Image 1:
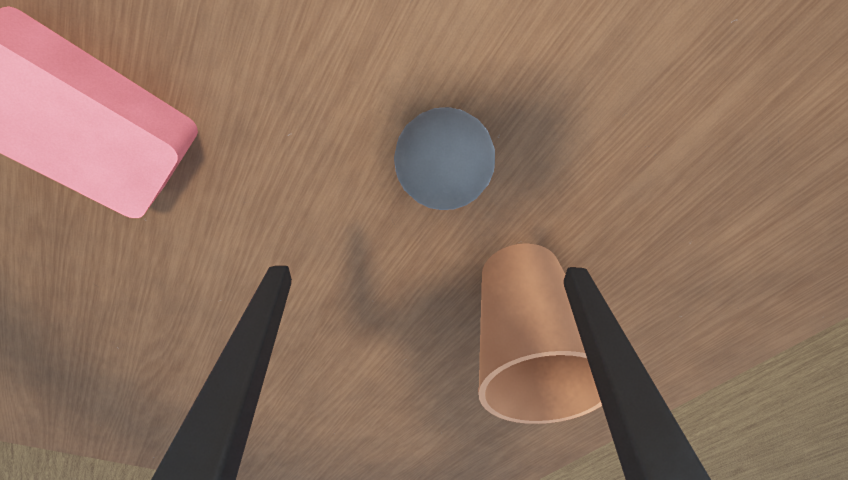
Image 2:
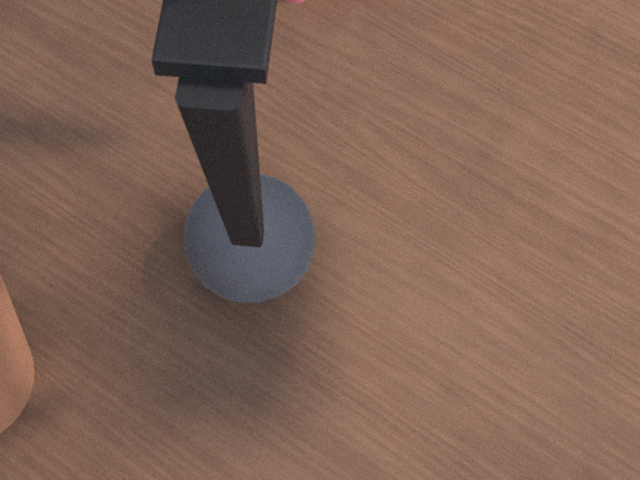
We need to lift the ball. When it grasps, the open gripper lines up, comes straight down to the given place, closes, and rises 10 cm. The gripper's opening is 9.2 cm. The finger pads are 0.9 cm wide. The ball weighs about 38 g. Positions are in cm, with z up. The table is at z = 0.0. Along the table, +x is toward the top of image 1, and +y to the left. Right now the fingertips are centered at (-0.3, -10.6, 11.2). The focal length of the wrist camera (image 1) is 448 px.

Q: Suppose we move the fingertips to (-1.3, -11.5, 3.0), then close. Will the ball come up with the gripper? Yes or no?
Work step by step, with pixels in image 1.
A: Open fingertips: (350, 165) and (539, 167)
Their height above the table: 3.0 cm
Way in: clear.
The fingers overlap it by 1.9 cm from their tips.
Width at the pads: 4.7 cm
Once gripped, the pads press on it about 10° from head-on.
Weight: about 38 g
Center of mass: (444, 159), 0.0 cm horizontally from the middle of where it's gripped
The pads can hold that.
Answer: Yes

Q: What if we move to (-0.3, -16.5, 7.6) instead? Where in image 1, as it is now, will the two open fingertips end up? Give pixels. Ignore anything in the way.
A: (461, 205) and (692, 207)

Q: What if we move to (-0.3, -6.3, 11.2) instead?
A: (162, 274) and (439, 275)
